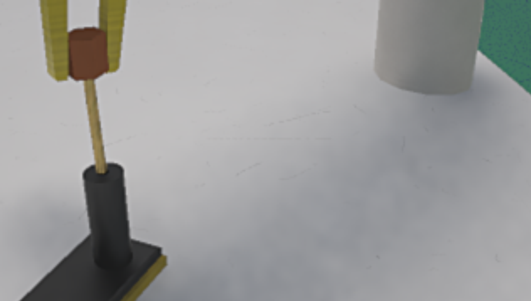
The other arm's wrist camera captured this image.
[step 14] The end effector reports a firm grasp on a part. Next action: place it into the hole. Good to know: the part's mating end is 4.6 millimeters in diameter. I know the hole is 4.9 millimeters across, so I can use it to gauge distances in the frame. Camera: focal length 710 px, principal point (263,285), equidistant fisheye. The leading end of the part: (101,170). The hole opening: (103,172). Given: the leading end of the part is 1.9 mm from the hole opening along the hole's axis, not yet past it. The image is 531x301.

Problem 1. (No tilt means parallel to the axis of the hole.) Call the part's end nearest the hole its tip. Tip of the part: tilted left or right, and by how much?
Right by 2°
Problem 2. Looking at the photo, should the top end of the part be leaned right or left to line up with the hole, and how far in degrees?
Right, 2°
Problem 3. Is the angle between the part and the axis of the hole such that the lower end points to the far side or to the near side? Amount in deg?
1 deg to the far side
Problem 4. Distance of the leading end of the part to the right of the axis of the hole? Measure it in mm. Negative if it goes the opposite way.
-0.5
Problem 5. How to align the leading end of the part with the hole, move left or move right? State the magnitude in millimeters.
0.5 mm right
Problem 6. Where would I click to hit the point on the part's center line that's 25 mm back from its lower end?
(93,115)
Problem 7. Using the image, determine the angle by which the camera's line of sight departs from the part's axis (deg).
60
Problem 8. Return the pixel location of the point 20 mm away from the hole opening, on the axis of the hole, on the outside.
(98,128)
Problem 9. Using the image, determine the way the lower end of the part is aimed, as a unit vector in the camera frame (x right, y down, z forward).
[0.01, 0.77, 0.64]
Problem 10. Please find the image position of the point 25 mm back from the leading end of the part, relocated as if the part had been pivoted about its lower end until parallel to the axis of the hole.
(95,115)
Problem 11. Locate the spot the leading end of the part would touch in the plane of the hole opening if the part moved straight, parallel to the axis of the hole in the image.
(102,174)
